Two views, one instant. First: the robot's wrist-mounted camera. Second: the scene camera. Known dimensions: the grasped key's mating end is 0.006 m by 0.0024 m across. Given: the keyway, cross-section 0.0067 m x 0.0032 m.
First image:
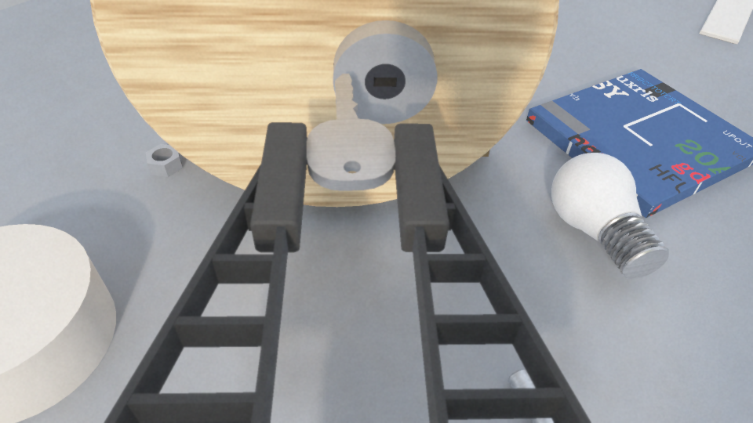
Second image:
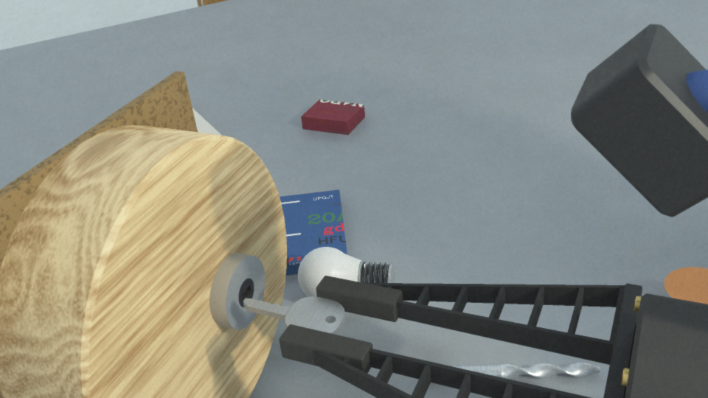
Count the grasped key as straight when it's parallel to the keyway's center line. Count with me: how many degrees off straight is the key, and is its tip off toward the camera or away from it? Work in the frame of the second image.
5 degrees, toward the camera.

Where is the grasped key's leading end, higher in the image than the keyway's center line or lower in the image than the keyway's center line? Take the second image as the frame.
Lower

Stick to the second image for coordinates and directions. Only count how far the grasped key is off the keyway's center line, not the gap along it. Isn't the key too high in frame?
No

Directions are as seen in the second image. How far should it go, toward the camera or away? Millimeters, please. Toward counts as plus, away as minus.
-12.2 mm

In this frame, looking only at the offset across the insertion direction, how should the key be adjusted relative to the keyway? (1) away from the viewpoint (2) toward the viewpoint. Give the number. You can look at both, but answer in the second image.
1

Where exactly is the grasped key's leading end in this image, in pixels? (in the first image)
x=345, y=77

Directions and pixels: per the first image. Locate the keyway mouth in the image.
x=385, y=81

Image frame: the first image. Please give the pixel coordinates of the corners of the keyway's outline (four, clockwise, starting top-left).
x=373, y=77, x=396, y=77, x=396, y=86, x=373, y=86

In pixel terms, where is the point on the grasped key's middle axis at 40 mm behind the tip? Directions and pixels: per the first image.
x=353, y=185

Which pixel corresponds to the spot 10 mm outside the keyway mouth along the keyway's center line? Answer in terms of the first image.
x=386, y=102

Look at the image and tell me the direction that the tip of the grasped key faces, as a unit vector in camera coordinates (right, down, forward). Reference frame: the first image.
[-0.08, -0.77, 0.63]

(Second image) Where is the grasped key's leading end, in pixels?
x=244, y=302

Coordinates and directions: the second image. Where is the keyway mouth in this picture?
x=246, y=292

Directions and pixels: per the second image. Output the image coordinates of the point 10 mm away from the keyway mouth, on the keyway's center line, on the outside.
x=267, y=297

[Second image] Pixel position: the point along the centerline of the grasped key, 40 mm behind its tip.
x=341, y=325

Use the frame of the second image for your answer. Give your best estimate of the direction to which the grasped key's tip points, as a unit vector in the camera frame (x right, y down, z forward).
[-0.94, -0.18, 0.30]

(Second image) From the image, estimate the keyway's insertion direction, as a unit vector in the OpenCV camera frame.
[-0.91, -0.14, 0.38]

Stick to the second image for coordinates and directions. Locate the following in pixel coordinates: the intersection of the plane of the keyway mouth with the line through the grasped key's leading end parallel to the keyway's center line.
x=229, y=298

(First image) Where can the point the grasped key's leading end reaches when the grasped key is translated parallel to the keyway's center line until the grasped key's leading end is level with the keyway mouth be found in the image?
x=345, y=63

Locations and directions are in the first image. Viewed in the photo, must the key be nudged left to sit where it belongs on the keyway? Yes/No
No

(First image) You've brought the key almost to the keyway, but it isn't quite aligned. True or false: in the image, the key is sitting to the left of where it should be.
True
